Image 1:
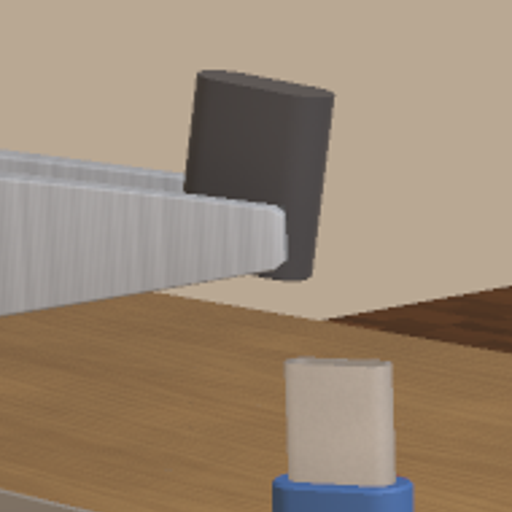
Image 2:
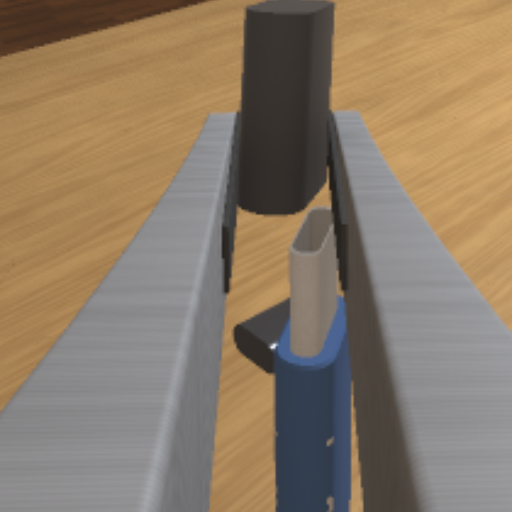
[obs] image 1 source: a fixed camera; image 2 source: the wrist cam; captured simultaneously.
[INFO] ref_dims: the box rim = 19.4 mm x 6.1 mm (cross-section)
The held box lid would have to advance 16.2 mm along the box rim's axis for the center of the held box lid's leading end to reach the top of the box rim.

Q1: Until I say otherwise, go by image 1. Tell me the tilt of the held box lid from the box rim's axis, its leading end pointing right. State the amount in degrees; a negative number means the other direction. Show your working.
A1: Leading end at (243, 265)
30 mm back along its center line: (264, 96)
If it were straight, that would be at (237, 94)
The difference has a component of 26.8 px right
At about 5.81 px/mm, that's 26.8 / 5.81 = 4.6 mm
Its top leans asin(4.6 / 30) = 9° that way, so its leading end points left
=> -9

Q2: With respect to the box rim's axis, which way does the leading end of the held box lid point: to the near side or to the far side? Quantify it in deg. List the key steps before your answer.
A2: If it were straight, the held box lid would be seen about 81° from end-on
It's seen about 77° from end-on
Its top leans 81 - 77 = 4° to the near side, so its leading end points to the far side
=> 4° to the far side

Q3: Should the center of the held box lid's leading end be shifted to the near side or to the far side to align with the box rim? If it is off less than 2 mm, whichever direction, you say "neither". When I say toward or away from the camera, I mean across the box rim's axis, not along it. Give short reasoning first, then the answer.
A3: Image 1: leading end at (243, 265), box rim at (337, 362)
Image 2: leading end at (283, 192), box rim at (314, 229)
Let g be the gap along the axis, d the offset away from image 1's camera, and s the offset to the right in image 1
s ≈ -15.7 mm
In image 1 it looks 17.4 mm out along the axis: 0.98 g + 0.19 d = 17.4
In image 2 it looks -5.4 mm across the axis (right is positive): -0.98 d - 0.18 s = -5.4
Solving: g = 16.1 mm, d = 8.4 mm
=> near side

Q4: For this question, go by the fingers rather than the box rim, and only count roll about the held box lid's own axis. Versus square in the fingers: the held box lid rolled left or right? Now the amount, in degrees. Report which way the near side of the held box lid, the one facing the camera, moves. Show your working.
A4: Across its leading end, its midline runs from (179, 251) to (308, 279)
Square in the fingers, that would run from (173, 255) to (313, 275)
So it's rolled about 16° left
=> 16° left
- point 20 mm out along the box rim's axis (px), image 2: (314, 132)
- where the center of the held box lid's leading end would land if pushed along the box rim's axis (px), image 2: (283, 278)
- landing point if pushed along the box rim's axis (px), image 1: (247, 357)
